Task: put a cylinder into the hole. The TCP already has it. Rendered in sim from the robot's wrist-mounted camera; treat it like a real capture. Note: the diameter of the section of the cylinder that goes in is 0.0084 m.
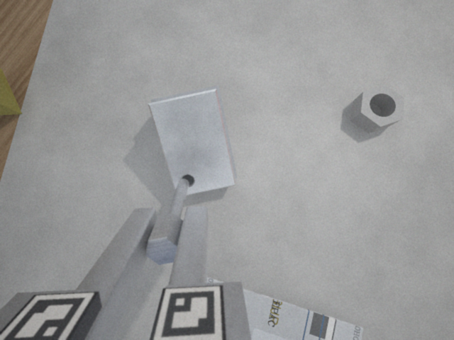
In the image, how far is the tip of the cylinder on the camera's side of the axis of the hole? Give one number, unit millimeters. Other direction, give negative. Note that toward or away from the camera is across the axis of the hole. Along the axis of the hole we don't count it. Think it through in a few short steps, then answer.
Leading end at (183, 183), hole at (187, 180)
Gap along the axis ≈ 0.4 mm
Pushed straight in, it lands at (183, 183)
Its miss has a component of 3.7 px farther from the camera
Scale that way ≈ 1.22 px/mm
Offset = 3.7 / 1.22 = 3.0 mm
=> -3.0

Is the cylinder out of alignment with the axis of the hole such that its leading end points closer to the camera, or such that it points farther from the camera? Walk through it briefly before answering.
Leading end at (183, 183)
50 mm back along its center line: (171, 225)
If it were straight, that would be at (171, 219)
The difference has a component of 5.3 px farther from the camera
At about 1.6 px/mm, that's 5.3 / 1.6 = 3.3 mm
Its tail end leans asin(3.3 / 50) = 4° that way, so its leading end points closer to the camera
=> Closer
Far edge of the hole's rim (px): (185, 186)
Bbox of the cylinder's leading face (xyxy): [178, 178, 189, 188]
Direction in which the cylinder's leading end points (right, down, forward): [-0.04, -0.39, 0.92]
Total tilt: 4°
